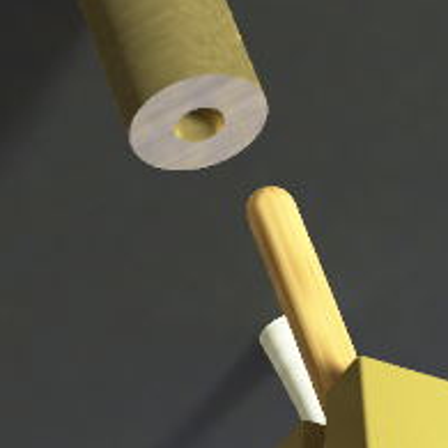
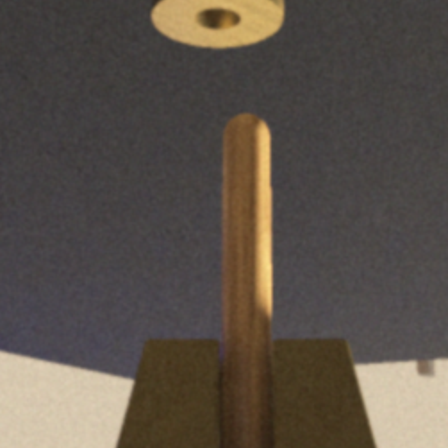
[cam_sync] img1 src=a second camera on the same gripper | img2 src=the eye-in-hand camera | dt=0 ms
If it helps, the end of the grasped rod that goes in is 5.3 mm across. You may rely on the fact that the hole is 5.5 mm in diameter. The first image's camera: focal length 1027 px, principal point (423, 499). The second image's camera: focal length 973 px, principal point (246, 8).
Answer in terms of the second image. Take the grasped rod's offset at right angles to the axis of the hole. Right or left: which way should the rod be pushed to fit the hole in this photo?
It should be pushed to the left.
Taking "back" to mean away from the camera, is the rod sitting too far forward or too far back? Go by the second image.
too far back
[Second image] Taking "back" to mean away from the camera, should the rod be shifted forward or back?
forward
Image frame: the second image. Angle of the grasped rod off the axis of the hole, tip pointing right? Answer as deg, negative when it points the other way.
0.0
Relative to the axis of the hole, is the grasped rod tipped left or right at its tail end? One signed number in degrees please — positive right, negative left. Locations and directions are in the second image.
0.0
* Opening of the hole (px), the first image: (199, 125)
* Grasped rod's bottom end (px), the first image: (263, 191)
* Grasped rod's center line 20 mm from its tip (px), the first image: (329, 357)
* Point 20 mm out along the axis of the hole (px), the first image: (260, 281)
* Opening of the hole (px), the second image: (217, 19)
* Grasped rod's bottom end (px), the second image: (246, 115)
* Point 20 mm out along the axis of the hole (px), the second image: (214, 183)
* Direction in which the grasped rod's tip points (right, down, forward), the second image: [0.00, -0.89, 0.46]
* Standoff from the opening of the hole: 11.3 mm
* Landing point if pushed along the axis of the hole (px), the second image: (246, 27)
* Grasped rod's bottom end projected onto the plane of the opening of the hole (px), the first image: (229, 104)
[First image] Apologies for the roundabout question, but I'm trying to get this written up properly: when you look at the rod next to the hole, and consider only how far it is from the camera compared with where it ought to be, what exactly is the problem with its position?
It's too close to the camera
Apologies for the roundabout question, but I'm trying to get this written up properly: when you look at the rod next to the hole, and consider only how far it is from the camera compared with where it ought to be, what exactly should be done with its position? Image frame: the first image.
Move it farther from the camera
